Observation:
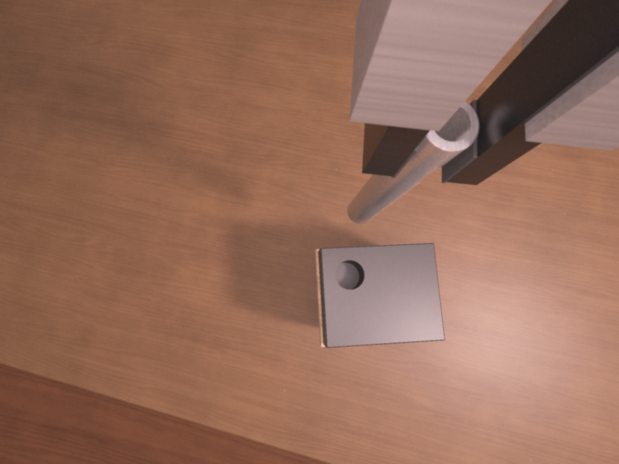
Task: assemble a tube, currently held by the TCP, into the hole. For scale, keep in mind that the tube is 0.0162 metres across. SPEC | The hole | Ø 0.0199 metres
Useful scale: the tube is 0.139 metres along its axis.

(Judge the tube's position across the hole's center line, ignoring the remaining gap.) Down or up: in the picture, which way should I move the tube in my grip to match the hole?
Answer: down
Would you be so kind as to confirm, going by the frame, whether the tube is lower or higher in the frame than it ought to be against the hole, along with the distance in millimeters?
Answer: Higher, 38 mm
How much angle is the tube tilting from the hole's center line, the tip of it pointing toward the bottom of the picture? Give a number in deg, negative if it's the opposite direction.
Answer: -2.5
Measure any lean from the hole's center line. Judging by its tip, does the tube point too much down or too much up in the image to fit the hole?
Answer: up
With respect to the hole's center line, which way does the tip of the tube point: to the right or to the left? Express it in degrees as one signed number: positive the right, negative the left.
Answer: 0.4
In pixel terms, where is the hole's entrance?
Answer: (349, 274)
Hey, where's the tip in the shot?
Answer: (360, 211)
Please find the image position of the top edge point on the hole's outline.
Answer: (349, 260)
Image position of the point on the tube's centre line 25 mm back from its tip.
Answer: (368, 203)
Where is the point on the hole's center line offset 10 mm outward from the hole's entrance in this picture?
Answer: (352, 273)
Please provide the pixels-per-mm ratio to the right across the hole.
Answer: 1.5
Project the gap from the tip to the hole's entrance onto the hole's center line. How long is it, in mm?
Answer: Hard to tell when looking along the axis: about 15 to 42 mm. A look from the side would settle it.
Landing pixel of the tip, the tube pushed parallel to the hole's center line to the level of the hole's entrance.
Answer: (353, 218)
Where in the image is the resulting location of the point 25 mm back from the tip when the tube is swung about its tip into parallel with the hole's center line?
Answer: (368, 201)
